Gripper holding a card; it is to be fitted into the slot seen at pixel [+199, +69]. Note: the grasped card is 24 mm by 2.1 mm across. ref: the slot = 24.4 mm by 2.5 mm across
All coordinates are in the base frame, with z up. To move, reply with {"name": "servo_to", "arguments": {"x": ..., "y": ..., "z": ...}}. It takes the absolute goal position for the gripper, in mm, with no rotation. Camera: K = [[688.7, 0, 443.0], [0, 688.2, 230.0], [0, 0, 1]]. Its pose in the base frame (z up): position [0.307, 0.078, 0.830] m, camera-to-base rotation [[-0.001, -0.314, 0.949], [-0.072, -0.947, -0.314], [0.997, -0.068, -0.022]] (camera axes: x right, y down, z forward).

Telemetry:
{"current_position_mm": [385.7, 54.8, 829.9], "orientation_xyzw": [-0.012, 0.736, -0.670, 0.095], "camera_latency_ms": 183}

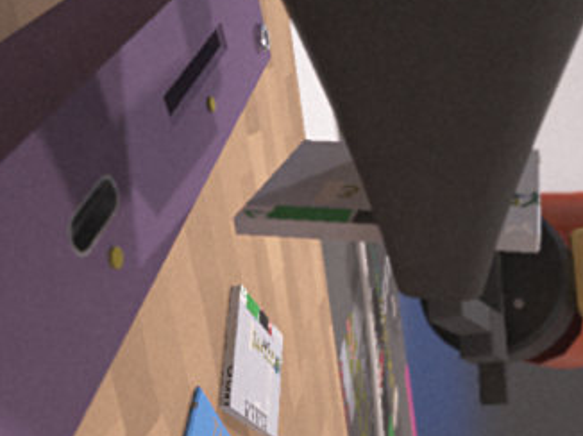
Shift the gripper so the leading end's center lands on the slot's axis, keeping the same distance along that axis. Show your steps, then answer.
Now at [385.7, 54.8, 829.9]
Move by [8.2, 13.2, 0.0]
x: 385.7 + 8.2 = 393.9
y: 54.8 + 13.2 = 68.0
z: 829.9 + 0.0 = 829.9
Final answer: {"name": "servo_to", "arguments": {"x": 393.9, "y": 68.0, "z": 829.9}}

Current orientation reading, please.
[-0.012, 0.736, -0.670, 0.095]
